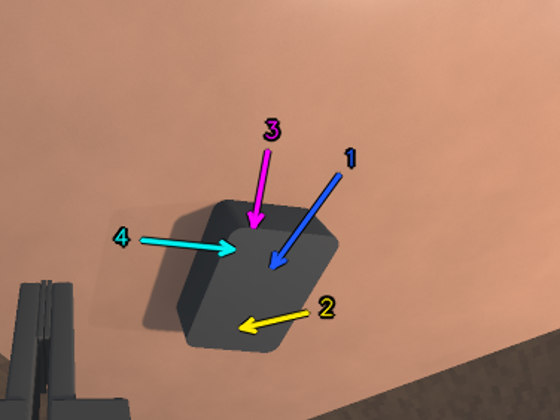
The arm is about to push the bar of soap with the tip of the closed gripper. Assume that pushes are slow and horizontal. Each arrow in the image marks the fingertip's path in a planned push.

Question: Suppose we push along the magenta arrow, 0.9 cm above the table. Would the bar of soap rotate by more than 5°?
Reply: No.
